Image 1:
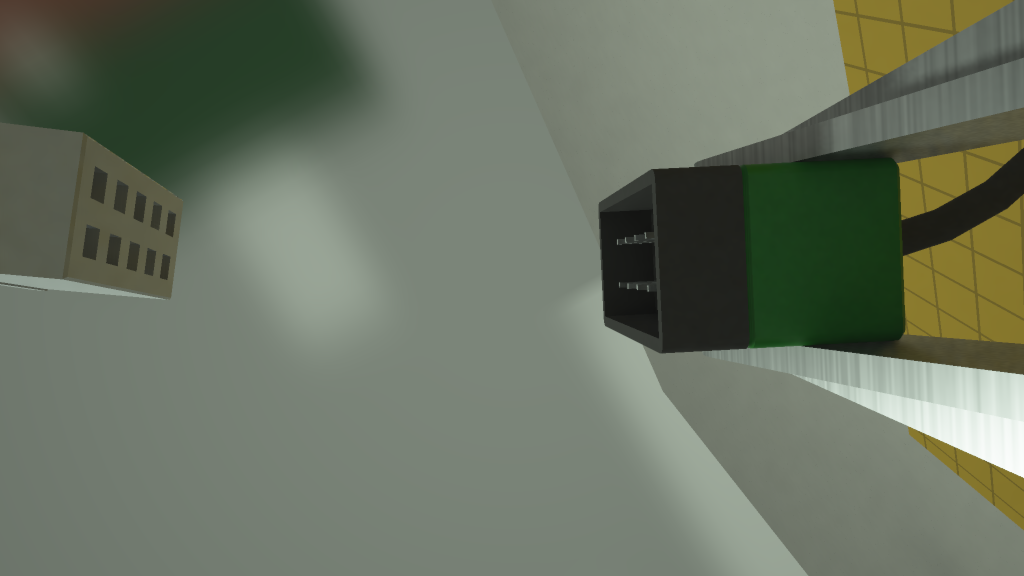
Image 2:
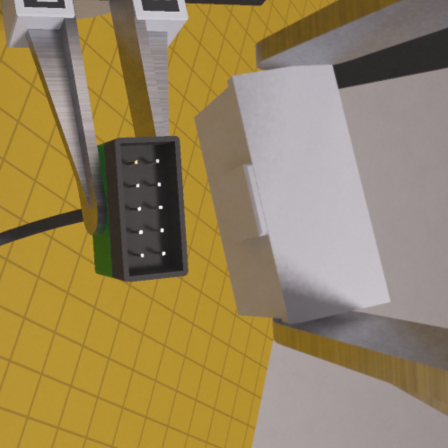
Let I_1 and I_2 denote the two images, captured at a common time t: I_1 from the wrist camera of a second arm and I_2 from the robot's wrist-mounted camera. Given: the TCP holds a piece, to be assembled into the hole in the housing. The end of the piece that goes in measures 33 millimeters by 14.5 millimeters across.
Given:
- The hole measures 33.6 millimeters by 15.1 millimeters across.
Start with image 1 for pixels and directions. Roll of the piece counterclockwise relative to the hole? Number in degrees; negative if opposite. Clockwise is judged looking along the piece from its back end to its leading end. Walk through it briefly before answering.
Across its leading end, its midline runs from [128, 291] to [144, 172]
Matched to the hole, that would run from [131, 292] to [142, 171]
So it's rolled about 6° counterclockwise
=> 6
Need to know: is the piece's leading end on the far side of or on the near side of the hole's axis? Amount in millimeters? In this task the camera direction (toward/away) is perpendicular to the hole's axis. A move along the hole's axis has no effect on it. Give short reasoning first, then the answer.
Image 1: leading end at [136, 231], hole at [623, 263]
Image 2: leading end at [256, 207], hole at [152, 208]
Let g be the gap along the axis, d the offset away from image 1's camera, and s the offset downward in image 1
s ≈ -6.8 mm
In image 1 it looks 57.4 mm out along the axis: 0.98 g + 0.18 d + 0.01 s = 57.4
In image 2 it looks 0.6 mm across the axis (down is positive): 1.0 d + 0.01 s = 0.6
Solving: g = 58.5 mm, d = 0.7 mm
=> Far side, 0.7 mm
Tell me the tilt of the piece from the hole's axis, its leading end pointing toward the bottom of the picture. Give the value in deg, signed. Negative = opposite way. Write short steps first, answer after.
Leading end at [136, 231]
10 mm back along its center line: [46, 222]
If it were straight, that would be at [52, 236]
The difference has a component of 13.2 px toward the top of the picture
At about 8.47 px/mm, that's 13.2 / 8.47 = 1.6 mm
Its back end leans asin(1.6 / 10) = 9° that way, so its leading end points toward the bottom of the picture
=> 9
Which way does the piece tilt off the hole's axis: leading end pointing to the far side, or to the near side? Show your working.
Leading end at [136, 231]
10 mm back along its center line: [46, 222]
If it were straight, that would be at [52, 236]
The difference has a component of 6.5 px to the near side
At about 5.27 px/mm, that's 6.5 / 5.27 = 1.2 mm
Its back end leans asin(1.2 / 10) = 7° that way, so its leading end points to the far side
=> Far side
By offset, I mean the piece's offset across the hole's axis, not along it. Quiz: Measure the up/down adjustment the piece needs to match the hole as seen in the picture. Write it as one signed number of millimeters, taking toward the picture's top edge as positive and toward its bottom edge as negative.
-6.8 mm
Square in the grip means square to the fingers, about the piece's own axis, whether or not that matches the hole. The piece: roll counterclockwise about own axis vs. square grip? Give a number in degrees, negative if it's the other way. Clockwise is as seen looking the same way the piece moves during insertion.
7
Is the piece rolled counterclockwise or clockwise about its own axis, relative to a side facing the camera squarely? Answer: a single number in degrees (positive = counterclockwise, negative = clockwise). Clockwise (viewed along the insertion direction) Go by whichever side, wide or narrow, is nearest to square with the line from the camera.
7
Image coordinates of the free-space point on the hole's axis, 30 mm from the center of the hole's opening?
[376, 276]
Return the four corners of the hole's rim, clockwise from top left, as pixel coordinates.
[599, 212], [651, 184], [659, 338], [605, 316]
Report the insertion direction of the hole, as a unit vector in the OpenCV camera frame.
[1.00, -0.05, 0.02]
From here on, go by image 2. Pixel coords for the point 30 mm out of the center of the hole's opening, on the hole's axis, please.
[209, 205]
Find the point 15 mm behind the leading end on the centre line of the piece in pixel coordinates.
[298, 192]
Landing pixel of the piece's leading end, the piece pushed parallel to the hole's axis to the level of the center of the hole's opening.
[127, 211]
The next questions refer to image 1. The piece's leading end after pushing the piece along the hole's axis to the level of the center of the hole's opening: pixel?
[620, 207]
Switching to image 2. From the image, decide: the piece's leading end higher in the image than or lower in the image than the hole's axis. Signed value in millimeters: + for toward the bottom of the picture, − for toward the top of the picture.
0.6
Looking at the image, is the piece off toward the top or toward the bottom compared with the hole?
It's off toward the bottom of the image.
